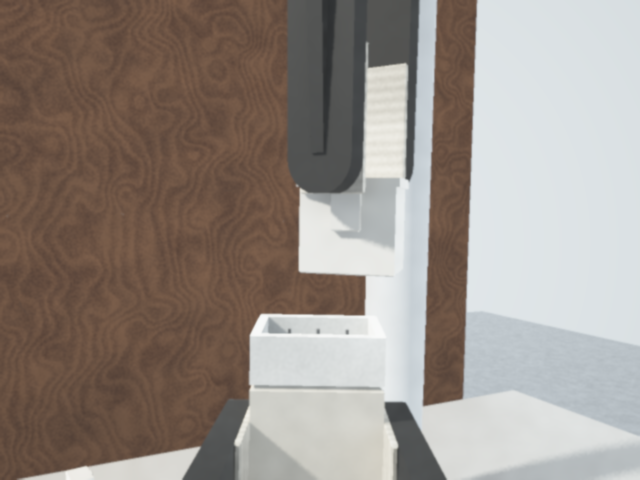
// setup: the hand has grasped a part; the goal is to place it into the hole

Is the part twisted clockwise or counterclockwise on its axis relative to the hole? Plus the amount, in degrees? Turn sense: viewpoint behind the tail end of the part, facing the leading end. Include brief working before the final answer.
Across its leading end, its midline runs from (308, 268) to (398, 273)
Matched to the hole, that would run from (306, 270) to (398, 271)
So it's rolled about 16° clockwise
Final answer: 16° clockwise

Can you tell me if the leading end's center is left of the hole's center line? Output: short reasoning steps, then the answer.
Leading end at (352, 271), hole at (318, 325)
Gap along the axis ≈ 9.3 mm
Pushed straight in, it lands at (351, 311)
Its miss has a component of 33.0 px right
Scale that way ≈ 4.63 px/mm
Offset = 33.0 / 4.63 = 7.1 mm
Final answer: no

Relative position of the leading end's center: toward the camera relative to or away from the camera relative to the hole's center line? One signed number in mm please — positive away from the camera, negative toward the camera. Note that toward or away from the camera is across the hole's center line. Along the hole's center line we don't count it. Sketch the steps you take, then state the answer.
Leading end at (352, 271), hole at (318, 325)
Gap along the axis ≈ 9.3 mm
Pushed straight in, it lands at (351, 311)
Its miss has a component of 14.6 px away from the camera
Scale that way ≈ 1.0 px/mm
Offset = 14.6 / 1.0 = 14.6 mm
Final answer: 14.6

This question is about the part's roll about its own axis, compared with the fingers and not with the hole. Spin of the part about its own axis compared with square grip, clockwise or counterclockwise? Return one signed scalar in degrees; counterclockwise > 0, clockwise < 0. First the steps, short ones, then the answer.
Across its leading end, its midline runs from (308, 268) to (398, 273)
Square in the fingers, that would run from (313, 267) to (395, 274)
So it's rolled about 16° counterclockwise
Final answer: 16

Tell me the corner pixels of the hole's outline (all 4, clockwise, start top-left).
(268, 316), (368, 317), (375, 335), (260, 333)

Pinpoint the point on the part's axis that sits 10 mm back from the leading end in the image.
(353, 227)

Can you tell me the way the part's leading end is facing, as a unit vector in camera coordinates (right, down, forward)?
[-0.02, 1.00, 0.07]

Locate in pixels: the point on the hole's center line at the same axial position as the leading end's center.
(319, 279)

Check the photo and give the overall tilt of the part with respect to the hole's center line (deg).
1
